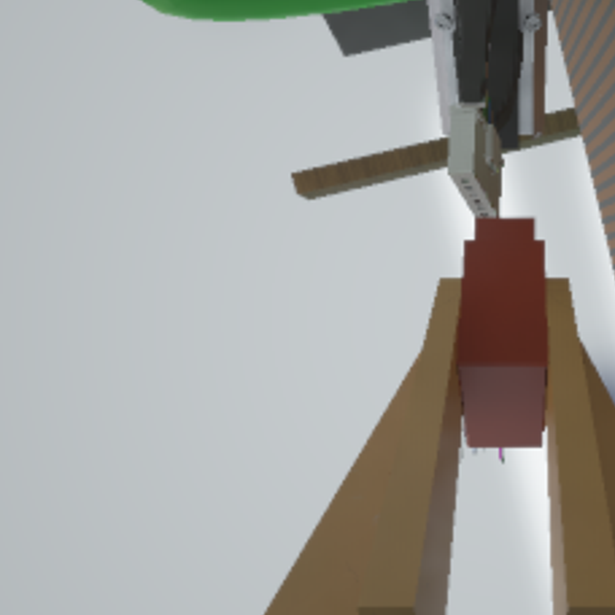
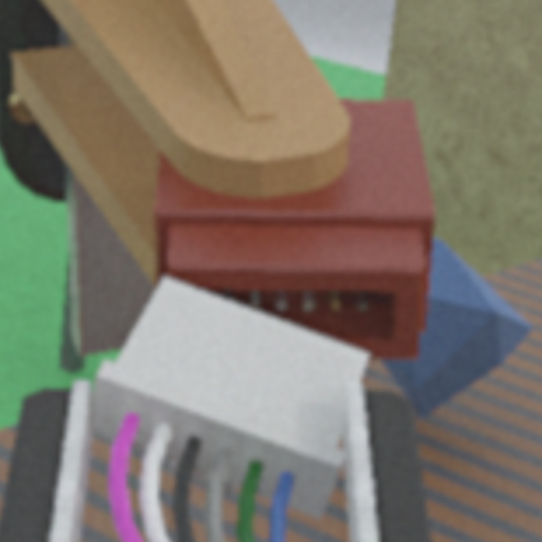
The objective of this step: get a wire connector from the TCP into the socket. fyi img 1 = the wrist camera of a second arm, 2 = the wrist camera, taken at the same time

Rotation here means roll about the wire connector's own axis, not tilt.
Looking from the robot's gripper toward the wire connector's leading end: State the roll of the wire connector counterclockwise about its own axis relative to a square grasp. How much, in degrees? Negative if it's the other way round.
-14

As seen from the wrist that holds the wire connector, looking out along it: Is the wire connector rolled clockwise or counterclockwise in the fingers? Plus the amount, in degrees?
Clockwise, 14°

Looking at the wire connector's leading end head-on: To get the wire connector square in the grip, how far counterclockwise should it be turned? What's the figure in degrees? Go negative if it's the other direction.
-14

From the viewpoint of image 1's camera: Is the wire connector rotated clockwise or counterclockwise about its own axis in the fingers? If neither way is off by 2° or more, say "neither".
Counterclockwise
